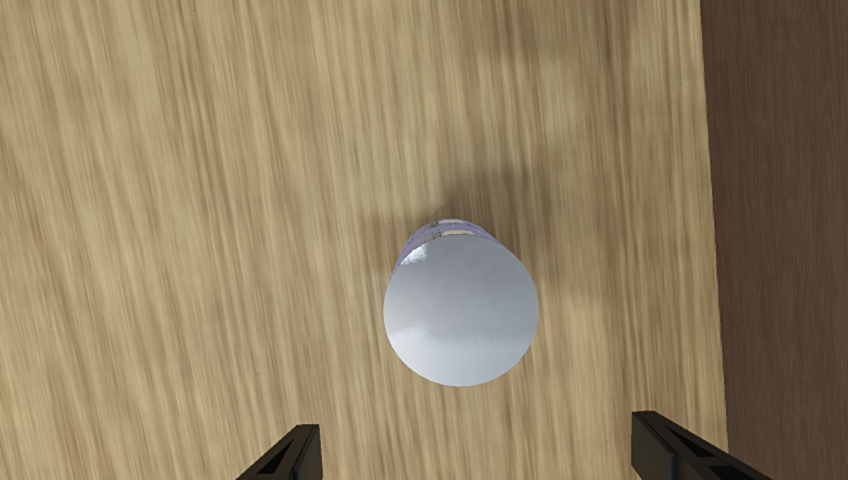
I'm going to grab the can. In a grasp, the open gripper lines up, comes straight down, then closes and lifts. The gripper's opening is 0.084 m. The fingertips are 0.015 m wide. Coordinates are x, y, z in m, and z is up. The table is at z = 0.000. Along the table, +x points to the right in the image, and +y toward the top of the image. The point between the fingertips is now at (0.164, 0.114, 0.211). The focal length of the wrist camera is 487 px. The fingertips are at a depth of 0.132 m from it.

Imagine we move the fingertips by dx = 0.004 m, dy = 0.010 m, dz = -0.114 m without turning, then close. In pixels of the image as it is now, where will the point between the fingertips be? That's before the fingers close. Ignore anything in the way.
(461, 304)

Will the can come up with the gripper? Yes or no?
Yes

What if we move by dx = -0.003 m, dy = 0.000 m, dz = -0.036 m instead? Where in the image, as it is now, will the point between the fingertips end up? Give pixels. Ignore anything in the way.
(456, 388)

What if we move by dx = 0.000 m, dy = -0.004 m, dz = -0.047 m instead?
(462, 386)
